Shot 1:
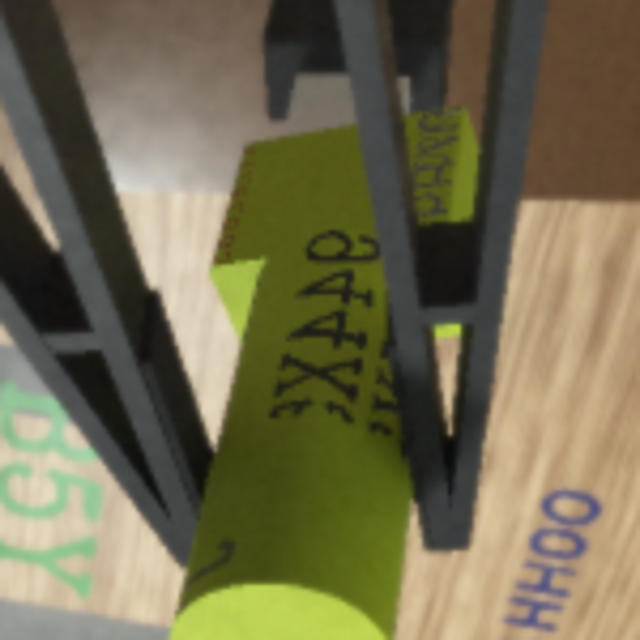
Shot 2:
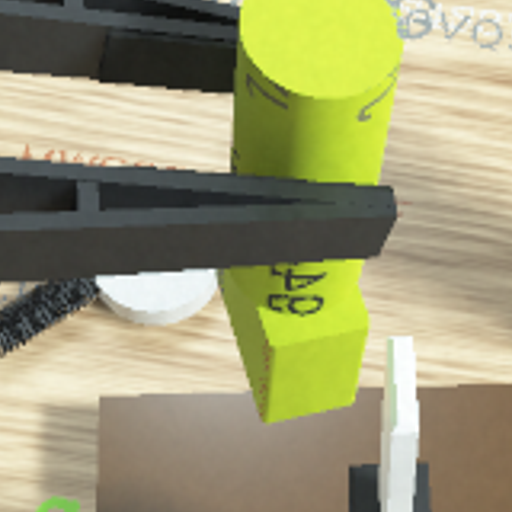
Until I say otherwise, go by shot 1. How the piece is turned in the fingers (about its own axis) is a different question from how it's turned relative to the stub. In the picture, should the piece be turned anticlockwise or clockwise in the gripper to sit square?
clockwise
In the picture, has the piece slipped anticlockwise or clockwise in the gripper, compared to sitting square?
anticlockwise
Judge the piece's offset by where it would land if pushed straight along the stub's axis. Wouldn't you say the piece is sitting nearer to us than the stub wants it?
Yes
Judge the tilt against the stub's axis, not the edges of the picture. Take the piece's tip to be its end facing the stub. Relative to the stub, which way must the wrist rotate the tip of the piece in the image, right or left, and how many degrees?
Left, 2 degrees
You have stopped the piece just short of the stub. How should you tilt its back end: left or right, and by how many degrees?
Right, 2°
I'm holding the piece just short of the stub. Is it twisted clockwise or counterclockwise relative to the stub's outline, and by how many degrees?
Counterclockwise, 15 degrees.
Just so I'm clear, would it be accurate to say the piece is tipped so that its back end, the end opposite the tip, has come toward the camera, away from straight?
No
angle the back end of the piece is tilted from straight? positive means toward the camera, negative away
-5°
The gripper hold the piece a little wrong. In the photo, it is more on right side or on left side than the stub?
Right side
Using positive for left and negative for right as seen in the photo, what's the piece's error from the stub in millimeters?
-2.8 mm
